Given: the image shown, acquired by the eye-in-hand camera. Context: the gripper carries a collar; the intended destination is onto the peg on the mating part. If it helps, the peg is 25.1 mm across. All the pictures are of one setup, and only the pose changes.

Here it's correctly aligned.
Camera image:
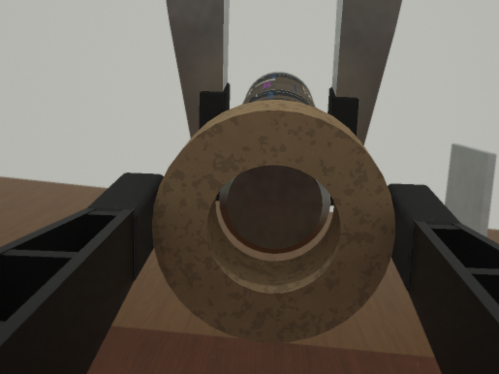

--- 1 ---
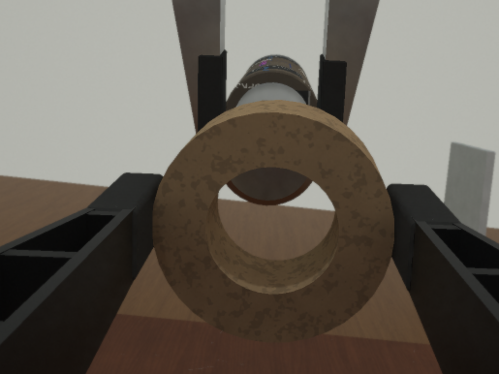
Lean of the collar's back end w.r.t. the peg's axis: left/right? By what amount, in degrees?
3° left
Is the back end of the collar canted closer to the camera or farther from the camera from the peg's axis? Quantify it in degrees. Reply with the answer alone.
2° farther
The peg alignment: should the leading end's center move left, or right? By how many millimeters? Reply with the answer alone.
2.6 mm left
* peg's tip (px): (268, 157)
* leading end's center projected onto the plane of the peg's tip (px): (276, 189)
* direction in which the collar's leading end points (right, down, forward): [0.05, -0.17, 0.98]

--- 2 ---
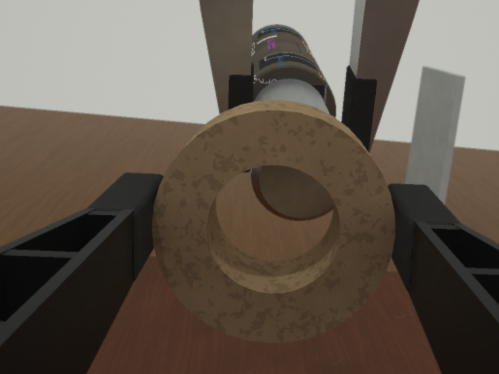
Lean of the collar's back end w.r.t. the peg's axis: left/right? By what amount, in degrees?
2° left
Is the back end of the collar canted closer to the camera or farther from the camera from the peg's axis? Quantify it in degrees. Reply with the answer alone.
9° closer
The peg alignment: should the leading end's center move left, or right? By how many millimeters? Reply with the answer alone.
7.2 mm right
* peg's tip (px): (302, 179)
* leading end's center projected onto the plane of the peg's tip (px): (272, 179)
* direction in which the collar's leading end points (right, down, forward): [0.00, -0.14, 0.99]

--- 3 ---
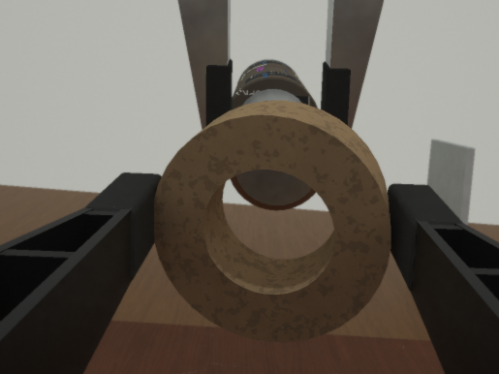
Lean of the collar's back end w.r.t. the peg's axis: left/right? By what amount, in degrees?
12° left
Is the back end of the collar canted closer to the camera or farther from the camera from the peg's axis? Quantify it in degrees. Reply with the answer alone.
2° farther
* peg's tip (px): (277, 164)
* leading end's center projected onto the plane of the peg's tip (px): (277, 185)
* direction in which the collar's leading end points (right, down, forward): [0.16, -0.20, 0.97]

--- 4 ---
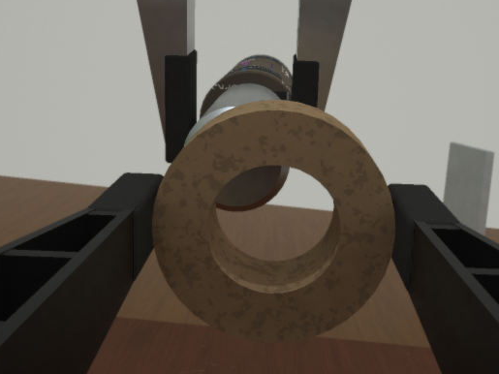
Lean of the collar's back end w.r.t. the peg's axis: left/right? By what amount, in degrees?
0°
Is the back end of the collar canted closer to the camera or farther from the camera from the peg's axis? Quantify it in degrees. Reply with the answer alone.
0°
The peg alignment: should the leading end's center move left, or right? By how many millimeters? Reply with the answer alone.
10.3 mm left
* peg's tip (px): (235, 162)
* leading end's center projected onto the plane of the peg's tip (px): (275, 196)
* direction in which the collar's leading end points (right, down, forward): [0.00, -0.14, 0.99]

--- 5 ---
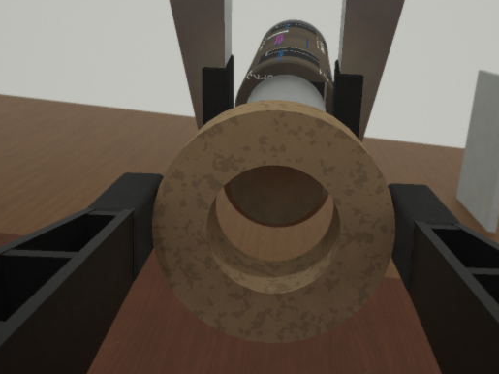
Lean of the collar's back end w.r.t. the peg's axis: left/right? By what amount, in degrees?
2° right
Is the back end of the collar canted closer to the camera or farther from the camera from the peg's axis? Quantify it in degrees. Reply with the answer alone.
8° closer
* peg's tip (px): (276, 181)
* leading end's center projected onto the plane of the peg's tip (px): (275, 197)
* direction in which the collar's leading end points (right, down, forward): [0.00, -0.14, 0.99]

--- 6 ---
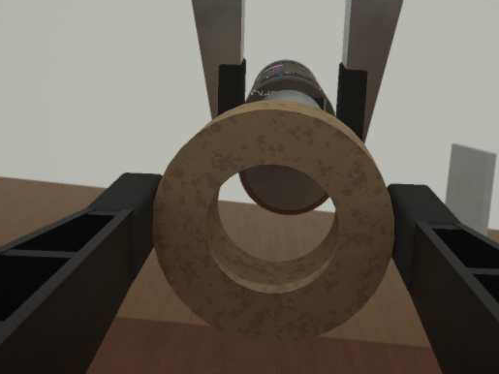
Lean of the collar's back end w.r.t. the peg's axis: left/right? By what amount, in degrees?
3° left
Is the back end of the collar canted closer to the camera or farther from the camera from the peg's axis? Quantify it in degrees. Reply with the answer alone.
0°
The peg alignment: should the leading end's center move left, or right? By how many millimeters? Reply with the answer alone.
3.1 mm right
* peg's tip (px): (289, 167)
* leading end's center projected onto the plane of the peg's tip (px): (276, 190)
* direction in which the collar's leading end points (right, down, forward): [0.05, -0.13, 0.99]

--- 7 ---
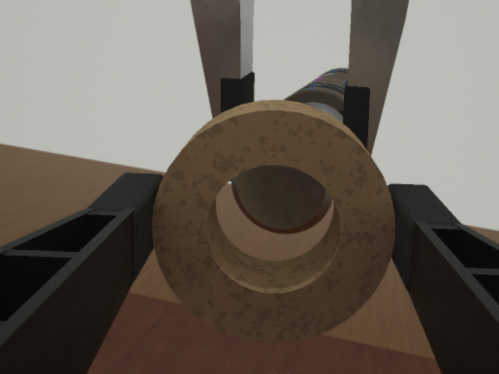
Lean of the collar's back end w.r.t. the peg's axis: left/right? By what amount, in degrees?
12° right
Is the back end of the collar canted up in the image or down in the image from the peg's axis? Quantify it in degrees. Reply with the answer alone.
0°
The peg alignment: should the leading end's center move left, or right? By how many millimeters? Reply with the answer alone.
0.4 mm left
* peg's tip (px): (280, 185)
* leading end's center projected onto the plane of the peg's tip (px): (281, 195)
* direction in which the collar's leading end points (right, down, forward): [0.00, -0.14, 0.99]
